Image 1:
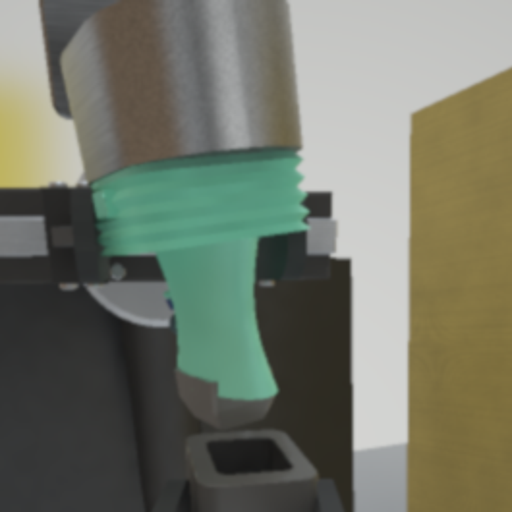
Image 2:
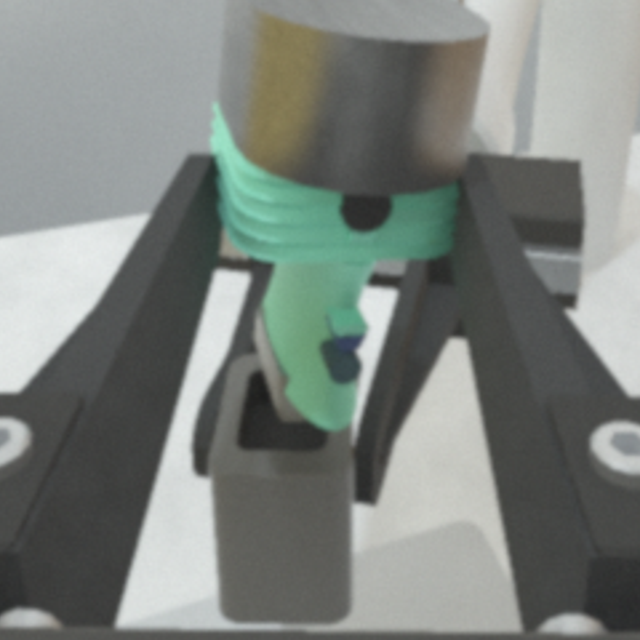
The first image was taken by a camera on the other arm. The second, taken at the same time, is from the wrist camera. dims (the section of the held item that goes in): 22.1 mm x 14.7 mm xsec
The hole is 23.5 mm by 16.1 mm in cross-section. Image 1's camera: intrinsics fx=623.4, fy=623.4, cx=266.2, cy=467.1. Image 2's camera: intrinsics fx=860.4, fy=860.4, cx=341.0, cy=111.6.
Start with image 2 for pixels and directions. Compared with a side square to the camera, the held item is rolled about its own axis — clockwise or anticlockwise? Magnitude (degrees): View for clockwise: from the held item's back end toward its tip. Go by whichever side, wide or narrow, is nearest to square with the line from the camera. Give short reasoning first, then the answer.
Across its tip, its midline runs from (271, 392) to (329, 387)
Square to the camera, that would run from (271, 385) to (330, 393)
So it's rolled about 18° anticlockwise
=> 18 degrees anticlockwise
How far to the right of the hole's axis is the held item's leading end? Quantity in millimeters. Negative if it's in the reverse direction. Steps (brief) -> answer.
Tip at (300, 389), hole at (285, 407)
Gap along the axis ≈ 7.7 mm
Pushed straight in, it lands at (301, 424)
Its miss has a component of 15.5 px to the right
Scale that way ≈ 5.31 px/mm
Offset = 15.5 / 5.31 = 2.9 mm
=> 2.9
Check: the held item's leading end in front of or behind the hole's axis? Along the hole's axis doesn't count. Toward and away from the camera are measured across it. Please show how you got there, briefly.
Image 2: tip at (300, 389), hole at (285, 407)
Image 1: tip at (228, 416), hole at (247, 454)
Let g be the gap along the axis, d the offset away from image 2's camera, and s the offset to the right in image 2
s ≈ 2.9 mm
In image 2 it looks 2.9 mm out along the axis: 0.79 g + 0.61 d - 0.01 s = 2.9
In image 1 it looks 8.7 mm out along the axis: 0.95 g - 0.32 d - 0.09 s = 8.7
Solving: g = 7.7 mm, d = -5.2 mm
=> In front
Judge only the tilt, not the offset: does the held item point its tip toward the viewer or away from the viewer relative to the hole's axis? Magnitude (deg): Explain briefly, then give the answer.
If it were straight, the held item would be seen about 53° from end-on
It's seen about 53° from end-on
Its back end leans 53 - 53 = 0°
=> 0 degrees
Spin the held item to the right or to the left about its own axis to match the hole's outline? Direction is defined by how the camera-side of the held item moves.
Left
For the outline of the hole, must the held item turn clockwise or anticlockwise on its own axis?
Clockwise
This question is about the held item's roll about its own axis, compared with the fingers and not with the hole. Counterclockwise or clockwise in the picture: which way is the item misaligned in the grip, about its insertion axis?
counterclockwise
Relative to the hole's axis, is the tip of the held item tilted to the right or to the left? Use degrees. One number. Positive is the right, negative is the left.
-7
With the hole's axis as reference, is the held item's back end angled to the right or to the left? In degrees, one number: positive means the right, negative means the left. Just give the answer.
7
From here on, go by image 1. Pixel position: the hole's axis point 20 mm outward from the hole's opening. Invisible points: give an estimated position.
(246, 366)
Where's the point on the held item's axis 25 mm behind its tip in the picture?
(210, 305)
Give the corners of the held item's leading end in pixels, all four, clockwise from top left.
(192, 415), (233, 404), (266, 417), (222, 430)
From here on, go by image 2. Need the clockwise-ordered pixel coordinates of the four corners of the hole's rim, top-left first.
(250, 369), (329, 370), (325, 450), (235, 449)
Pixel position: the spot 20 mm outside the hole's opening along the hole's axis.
(283, 316)
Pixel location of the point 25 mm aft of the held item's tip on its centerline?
(316, 269)
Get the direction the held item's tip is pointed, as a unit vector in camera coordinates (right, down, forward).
[-0.12, 0.94, 0.32]
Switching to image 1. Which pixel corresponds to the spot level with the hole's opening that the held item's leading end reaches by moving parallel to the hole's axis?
(229, 448)
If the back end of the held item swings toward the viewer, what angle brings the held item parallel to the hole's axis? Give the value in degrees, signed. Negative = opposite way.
-1
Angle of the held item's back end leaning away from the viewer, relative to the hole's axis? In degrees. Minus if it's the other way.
-1
